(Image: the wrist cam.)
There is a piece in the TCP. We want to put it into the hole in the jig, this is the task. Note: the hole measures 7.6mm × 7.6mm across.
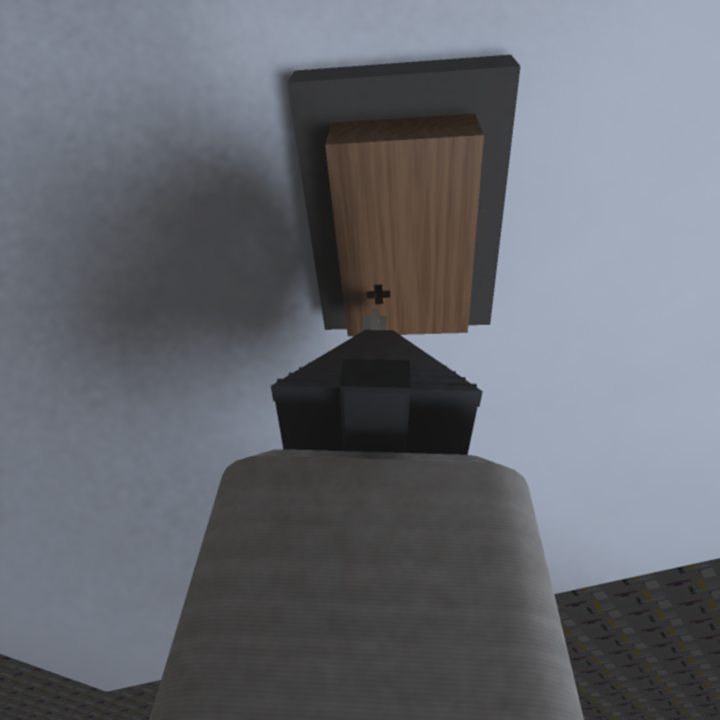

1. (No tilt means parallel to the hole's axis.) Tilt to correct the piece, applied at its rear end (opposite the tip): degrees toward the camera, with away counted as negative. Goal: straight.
-7.7°
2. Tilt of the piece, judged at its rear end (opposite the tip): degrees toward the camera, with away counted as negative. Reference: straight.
7.7°
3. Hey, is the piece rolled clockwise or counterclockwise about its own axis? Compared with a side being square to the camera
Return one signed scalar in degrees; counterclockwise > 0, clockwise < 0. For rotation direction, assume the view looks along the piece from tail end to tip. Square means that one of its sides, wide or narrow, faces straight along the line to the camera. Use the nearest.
1.9
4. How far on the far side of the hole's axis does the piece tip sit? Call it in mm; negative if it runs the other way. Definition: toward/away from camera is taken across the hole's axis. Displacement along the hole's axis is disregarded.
0.7
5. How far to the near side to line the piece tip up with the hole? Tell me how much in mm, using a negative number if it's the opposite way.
0.7
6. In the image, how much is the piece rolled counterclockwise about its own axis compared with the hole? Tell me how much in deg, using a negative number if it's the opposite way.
-3.7
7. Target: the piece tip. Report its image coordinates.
(374, 318)
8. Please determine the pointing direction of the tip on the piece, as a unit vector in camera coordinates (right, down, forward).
[0.05, -0.55, 0.83]
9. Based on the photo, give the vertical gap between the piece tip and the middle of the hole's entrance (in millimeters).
11.8
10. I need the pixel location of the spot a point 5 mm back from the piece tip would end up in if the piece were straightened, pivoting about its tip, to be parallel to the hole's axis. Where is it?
(374, 328)
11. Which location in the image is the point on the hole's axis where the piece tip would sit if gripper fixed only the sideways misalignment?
(377, 316)
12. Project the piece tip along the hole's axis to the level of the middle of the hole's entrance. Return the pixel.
(375, 296)
